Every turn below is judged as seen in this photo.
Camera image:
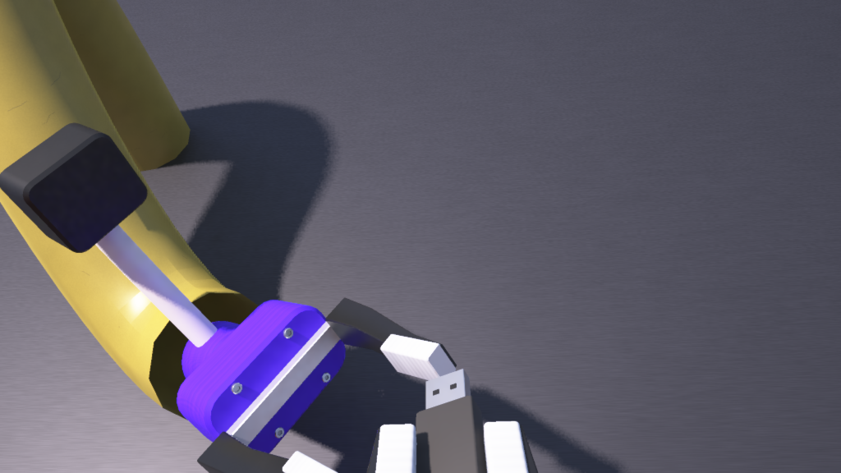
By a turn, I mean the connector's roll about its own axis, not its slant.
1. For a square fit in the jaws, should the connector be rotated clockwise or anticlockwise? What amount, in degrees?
clockwise, 23°
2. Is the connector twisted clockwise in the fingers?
no
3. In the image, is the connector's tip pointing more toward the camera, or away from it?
away
